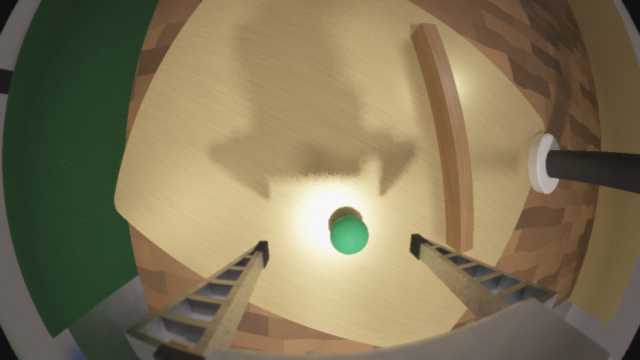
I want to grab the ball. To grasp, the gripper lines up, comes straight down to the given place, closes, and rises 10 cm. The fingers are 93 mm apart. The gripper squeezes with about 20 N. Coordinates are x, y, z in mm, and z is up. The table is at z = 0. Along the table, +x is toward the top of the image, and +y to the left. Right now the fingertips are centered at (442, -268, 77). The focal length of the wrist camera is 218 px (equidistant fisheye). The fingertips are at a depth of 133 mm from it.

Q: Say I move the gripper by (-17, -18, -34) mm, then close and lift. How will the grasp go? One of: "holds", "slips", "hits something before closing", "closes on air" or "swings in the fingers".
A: closes on air
